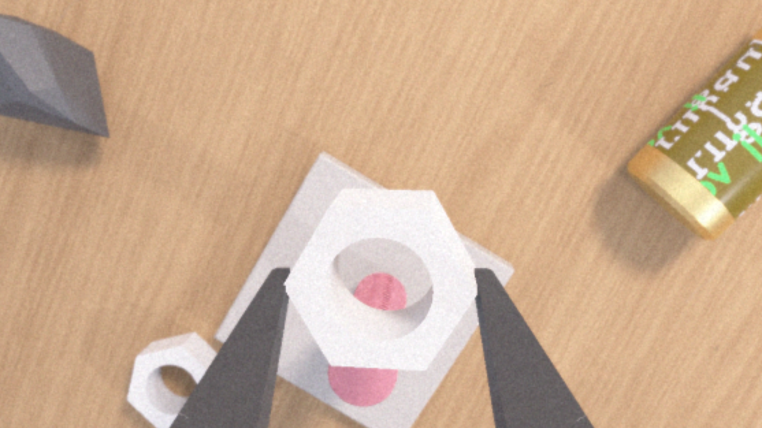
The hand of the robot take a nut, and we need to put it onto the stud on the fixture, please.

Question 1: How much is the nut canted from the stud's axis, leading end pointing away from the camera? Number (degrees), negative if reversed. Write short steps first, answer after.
If it were straight, the nut would be seen about 14° from end-on
It's seen about 18° from end-on
Its tail end leans 18 - 14 = 4° away from the camera, so its leading end points toward the camera
Final answer: -4

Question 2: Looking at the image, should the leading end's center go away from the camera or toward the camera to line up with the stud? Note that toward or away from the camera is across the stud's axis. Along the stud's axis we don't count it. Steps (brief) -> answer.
Leading end at (387, 263), stud at (361, 375)
Gap along the axis ≈ 42.7 mm
Pushed straight on, it lands at (396, 225)
Its miss has a component of 153.2 px toward the camera
Scale that way ≈ 3.55 px/mm
Offset = 153.2 / 3.55 = 43.2 mm
Final answer: Away
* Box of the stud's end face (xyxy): [329, 344, 394, 405]
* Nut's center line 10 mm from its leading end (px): (382, 278)
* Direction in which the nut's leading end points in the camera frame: [0.12, -0.26, 0.96]
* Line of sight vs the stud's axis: 22°
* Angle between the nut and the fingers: 17°
